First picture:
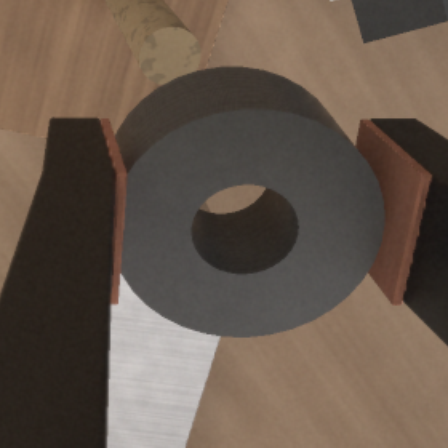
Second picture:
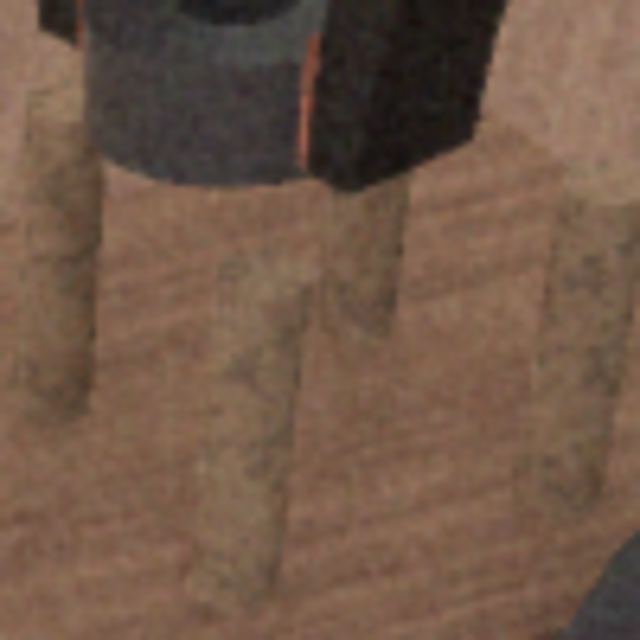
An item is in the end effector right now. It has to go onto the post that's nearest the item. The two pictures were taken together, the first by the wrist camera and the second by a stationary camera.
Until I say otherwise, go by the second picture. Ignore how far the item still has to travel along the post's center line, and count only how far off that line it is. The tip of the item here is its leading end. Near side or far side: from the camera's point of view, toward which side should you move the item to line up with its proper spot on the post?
Far side
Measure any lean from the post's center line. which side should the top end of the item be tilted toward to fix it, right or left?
right
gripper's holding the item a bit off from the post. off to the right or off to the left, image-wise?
to the left
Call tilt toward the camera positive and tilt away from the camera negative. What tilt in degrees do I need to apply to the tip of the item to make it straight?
-2°
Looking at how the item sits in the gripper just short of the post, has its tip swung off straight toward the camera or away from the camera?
Its tip has swung 2° toward the camera.
